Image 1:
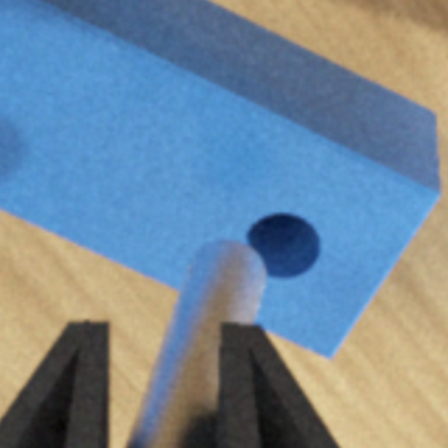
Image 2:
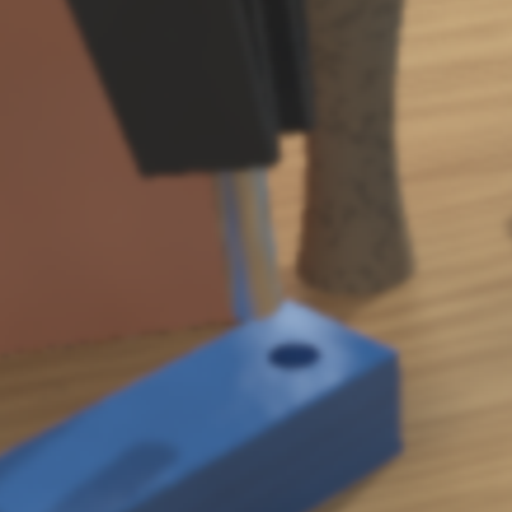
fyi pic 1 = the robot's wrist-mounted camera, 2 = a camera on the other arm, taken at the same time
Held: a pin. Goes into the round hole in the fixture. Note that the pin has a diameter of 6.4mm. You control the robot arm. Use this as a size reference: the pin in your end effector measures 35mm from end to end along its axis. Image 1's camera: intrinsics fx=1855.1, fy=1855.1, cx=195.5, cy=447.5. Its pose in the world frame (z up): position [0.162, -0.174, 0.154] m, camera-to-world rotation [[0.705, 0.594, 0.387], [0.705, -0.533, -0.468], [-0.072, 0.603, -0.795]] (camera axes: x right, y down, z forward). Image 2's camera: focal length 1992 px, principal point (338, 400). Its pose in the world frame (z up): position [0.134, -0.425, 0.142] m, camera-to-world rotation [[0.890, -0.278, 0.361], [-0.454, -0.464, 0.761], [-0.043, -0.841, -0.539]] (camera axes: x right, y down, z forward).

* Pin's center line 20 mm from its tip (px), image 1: (182, 413)
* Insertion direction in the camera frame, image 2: [0.04, 0.84, 0.54]
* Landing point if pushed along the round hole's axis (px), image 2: (261, 370)
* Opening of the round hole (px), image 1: (282, 246)
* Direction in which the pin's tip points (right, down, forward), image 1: [0.18, -0.59, 0.79]
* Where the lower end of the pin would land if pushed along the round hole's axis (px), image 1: (233, 216)
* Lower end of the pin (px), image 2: (256, 305)
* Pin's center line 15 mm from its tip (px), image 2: (242, 199)
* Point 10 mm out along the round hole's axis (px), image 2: (289, 284)
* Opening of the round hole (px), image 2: (294, 355)
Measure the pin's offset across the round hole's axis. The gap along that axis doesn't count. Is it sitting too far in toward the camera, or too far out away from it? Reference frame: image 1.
Too far in toward the camera
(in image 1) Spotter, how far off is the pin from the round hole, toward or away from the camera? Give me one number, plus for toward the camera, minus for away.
+2.5 mm
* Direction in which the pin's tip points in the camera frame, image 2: [0.08, 0.78, 0.62]
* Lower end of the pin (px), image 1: (227, 273)
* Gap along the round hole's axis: 9.1 mm
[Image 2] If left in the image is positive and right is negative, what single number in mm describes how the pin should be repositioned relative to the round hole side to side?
-4.1 mm
